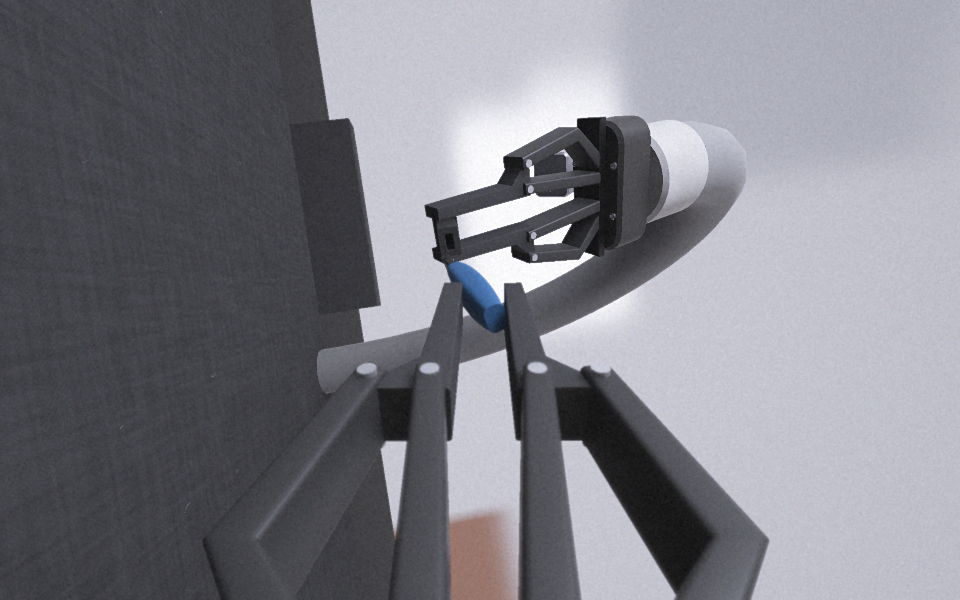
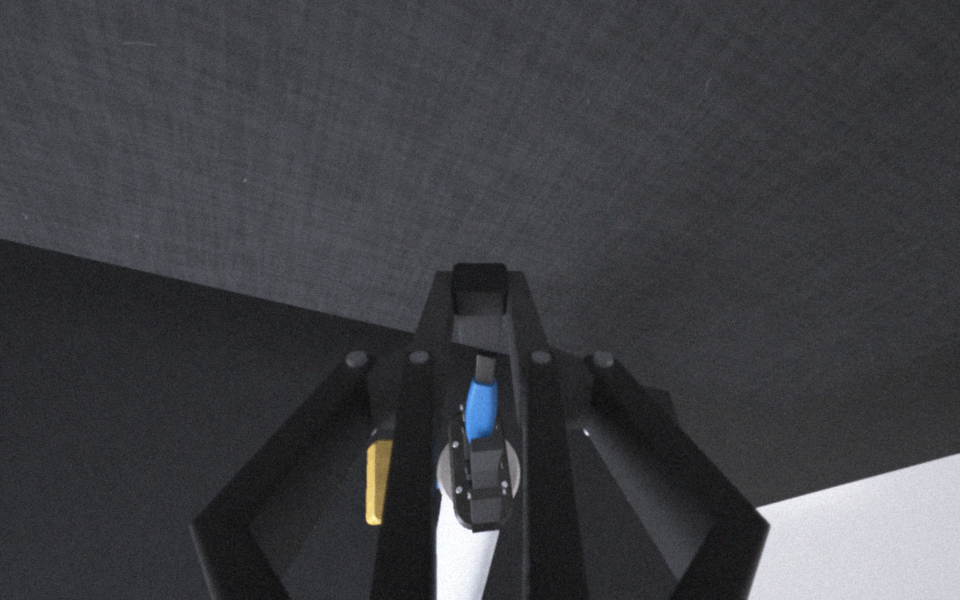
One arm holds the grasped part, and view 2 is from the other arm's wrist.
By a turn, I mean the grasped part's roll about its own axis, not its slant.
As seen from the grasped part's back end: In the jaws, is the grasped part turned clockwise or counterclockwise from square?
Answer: counterclockwise
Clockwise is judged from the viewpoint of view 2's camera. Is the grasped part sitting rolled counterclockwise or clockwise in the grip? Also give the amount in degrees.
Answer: clockwise, 19°
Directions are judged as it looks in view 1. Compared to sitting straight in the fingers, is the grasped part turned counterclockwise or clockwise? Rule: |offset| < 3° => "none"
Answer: counterclockwise
